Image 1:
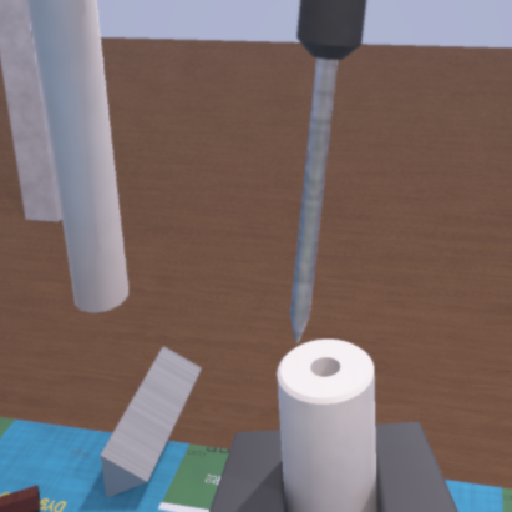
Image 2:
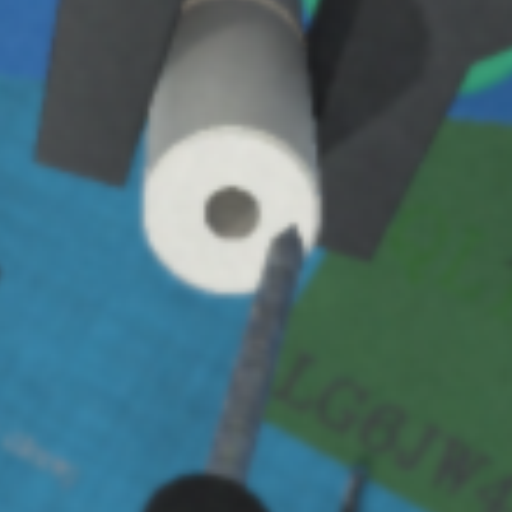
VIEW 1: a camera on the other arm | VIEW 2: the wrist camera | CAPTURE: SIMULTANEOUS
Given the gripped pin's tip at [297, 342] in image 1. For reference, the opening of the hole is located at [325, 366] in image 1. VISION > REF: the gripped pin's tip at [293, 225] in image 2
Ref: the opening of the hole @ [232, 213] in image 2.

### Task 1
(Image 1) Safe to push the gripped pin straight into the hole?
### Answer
Not yet. Tilt the gripped pin's back end 8° left and 3° toward the camera, pivoting on its leading end. Shift the gripped pin 2.8 mm right and 2.4 mm away from the camera. Then slide it straight in.
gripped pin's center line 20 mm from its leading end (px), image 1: [317, 151]
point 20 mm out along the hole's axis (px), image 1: [318, 189]
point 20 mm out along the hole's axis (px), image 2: [235, 389]
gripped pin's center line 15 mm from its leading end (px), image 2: [257, 360]
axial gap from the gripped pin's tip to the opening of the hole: 4.8 mm
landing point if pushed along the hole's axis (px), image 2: [291, 188]
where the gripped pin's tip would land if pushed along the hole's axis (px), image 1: [299, 383]
